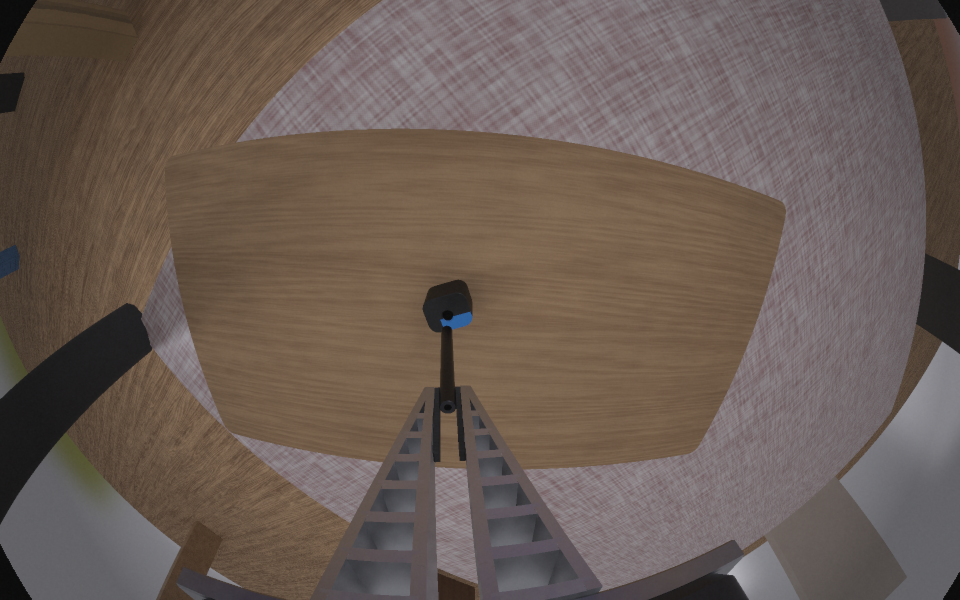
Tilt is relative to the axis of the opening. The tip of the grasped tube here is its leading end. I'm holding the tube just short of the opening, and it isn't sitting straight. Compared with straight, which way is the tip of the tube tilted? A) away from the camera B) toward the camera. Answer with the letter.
A
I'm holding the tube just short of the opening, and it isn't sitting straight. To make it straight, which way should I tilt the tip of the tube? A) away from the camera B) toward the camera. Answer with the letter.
B
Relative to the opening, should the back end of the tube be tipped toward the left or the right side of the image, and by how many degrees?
Toward the left side, 3.3 degrees
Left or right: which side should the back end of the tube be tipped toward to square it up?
Left
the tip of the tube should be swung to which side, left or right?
right
